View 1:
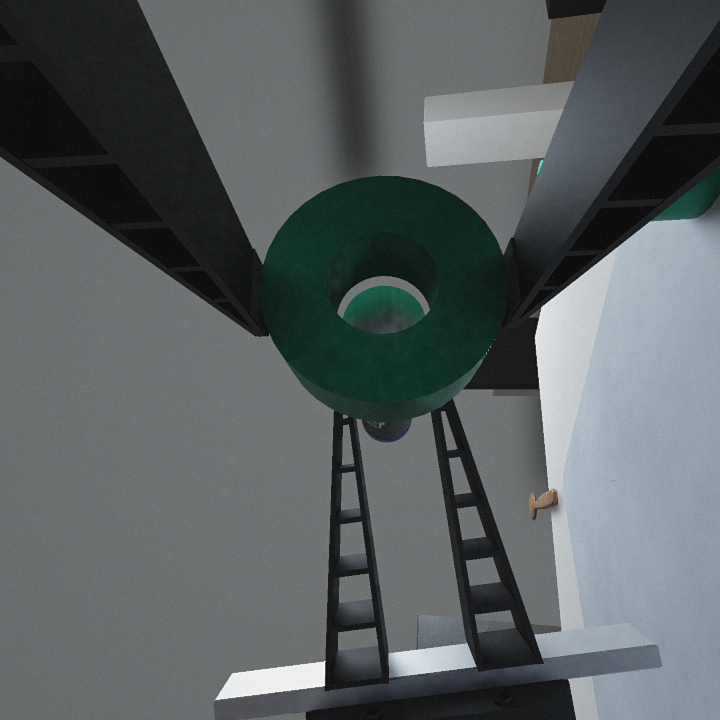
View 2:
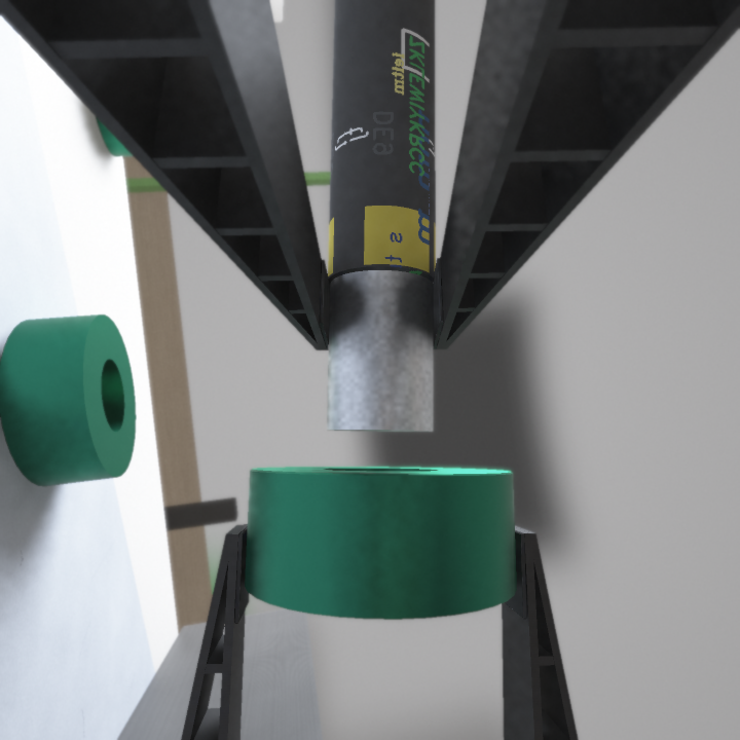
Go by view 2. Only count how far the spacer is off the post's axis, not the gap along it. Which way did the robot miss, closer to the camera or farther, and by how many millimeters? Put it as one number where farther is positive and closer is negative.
-2.1 mm
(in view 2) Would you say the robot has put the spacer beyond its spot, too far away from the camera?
No
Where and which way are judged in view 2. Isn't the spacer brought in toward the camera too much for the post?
Yes
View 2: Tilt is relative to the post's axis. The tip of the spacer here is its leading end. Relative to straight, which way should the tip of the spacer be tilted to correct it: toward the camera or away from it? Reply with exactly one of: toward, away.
toward
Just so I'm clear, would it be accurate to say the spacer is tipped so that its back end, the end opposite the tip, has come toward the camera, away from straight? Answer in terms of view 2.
Yes
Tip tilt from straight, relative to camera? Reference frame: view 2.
2° away from the camera.
